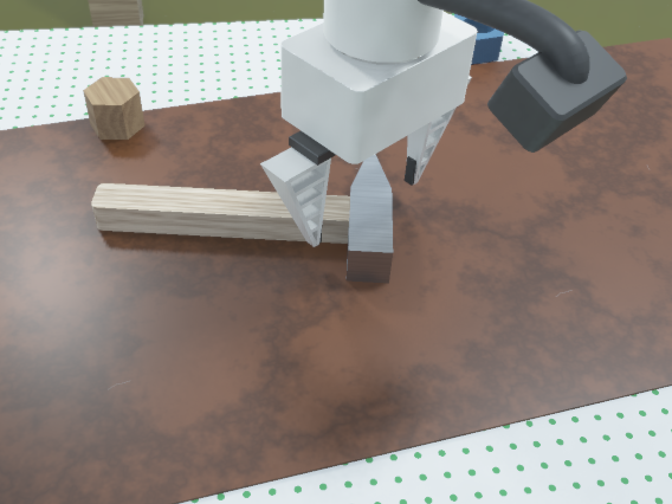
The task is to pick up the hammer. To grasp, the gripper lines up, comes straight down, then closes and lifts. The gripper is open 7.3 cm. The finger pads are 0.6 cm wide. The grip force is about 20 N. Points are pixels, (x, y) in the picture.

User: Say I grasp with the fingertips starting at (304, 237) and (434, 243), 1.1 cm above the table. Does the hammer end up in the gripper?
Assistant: Yes.
